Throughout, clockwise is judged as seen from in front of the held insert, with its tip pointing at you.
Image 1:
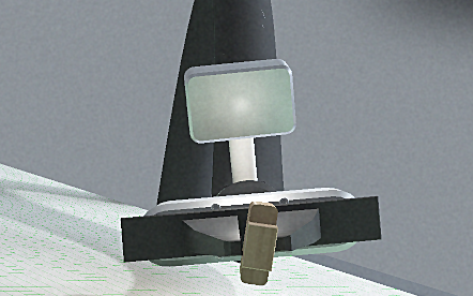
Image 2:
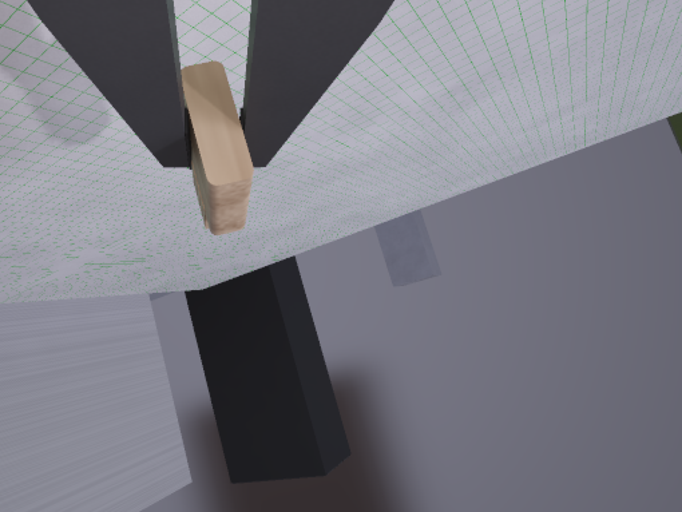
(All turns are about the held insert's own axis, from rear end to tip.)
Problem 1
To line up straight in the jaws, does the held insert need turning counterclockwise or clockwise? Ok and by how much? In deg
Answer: 13.4° counterclockwise

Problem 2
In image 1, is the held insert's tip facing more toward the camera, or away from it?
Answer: toward

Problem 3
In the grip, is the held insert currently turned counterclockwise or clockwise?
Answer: clockwise

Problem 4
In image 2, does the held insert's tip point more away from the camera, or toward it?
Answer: away
